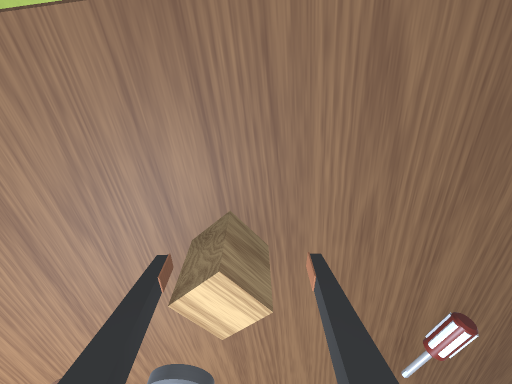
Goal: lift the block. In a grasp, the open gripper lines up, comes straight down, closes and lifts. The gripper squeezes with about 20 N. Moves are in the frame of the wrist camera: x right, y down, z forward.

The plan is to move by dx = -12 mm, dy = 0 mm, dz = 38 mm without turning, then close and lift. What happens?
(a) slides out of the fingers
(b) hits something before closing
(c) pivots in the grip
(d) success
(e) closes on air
a

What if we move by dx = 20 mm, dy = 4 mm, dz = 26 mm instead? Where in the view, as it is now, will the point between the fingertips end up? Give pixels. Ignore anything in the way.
(271, 254)

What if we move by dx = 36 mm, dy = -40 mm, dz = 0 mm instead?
(302, 188)

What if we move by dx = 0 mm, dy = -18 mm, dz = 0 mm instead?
(239, 227)

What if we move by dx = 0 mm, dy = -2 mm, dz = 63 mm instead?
(244, 236)

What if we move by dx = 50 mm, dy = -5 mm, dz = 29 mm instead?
(314, 239)

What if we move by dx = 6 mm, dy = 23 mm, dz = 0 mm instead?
(249, 301)
